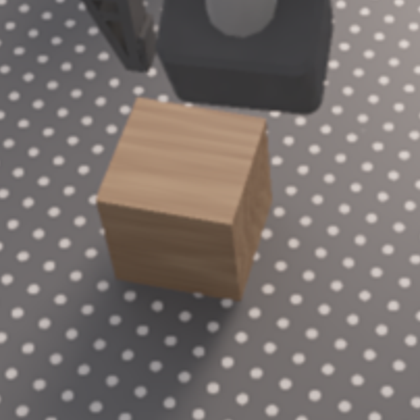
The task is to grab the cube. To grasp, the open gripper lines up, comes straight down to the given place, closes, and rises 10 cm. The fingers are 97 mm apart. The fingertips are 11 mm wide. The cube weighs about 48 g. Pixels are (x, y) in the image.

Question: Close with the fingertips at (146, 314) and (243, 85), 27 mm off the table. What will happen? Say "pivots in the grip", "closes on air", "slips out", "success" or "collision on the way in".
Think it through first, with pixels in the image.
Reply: Way in: clear.
The fingers overlap it by 17 mm from their tips.
Width at the pads: 43 mm
Once gripped, the pads press on it head-on.
Weight: about 48 g
Center of mass: (189, 200), 3 mm horizontally from the middle of where it's gripped
The pads can hold that.
Answer: success
